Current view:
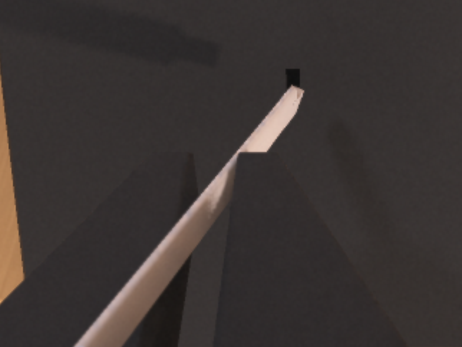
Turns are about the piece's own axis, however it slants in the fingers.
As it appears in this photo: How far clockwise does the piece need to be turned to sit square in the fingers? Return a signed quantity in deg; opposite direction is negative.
-20

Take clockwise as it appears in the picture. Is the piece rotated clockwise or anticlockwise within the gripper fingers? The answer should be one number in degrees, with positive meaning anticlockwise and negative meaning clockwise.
-20

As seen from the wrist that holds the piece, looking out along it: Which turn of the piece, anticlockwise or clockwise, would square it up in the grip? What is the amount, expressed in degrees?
20° anticlockwise
